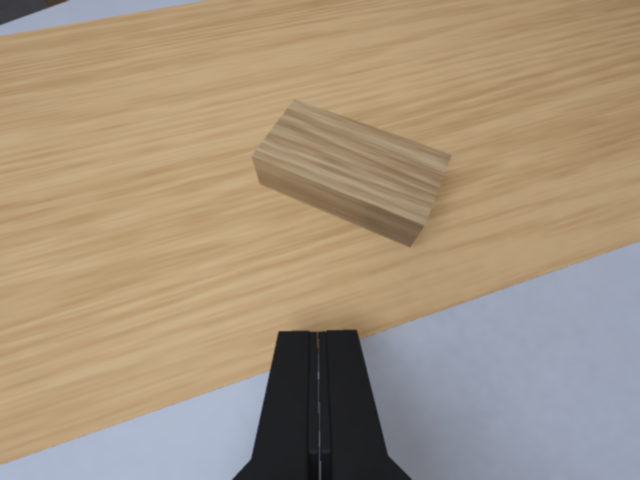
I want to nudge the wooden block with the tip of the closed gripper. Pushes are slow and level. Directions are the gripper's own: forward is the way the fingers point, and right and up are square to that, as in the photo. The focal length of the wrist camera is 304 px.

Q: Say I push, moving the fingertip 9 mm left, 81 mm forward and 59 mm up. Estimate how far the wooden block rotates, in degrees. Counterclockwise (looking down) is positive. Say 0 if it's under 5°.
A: -44
